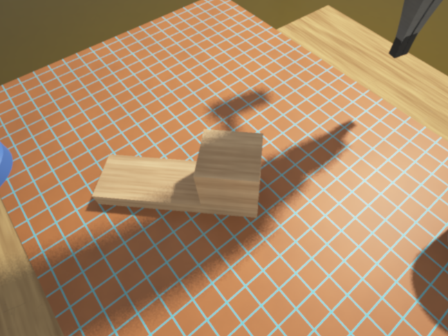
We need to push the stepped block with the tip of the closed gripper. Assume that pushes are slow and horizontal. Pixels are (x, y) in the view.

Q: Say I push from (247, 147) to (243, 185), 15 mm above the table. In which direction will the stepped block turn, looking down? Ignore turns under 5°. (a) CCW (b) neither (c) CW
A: c
